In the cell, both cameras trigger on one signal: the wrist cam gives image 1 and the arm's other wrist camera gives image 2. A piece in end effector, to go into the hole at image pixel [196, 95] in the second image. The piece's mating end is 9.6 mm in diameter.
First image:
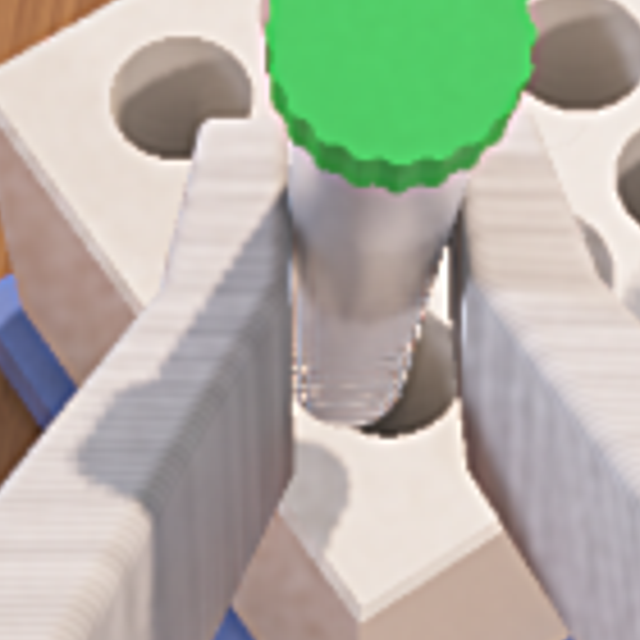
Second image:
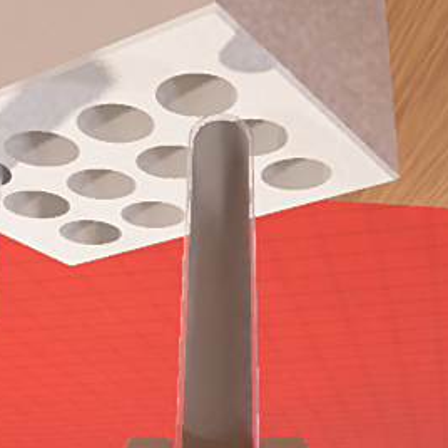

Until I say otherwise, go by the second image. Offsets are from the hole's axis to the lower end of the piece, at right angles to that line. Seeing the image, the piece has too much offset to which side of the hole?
The right

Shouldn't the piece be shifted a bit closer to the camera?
No

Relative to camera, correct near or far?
Far

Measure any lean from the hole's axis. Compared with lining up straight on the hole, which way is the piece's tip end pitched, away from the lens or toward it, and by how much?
Away from the lens, 16°
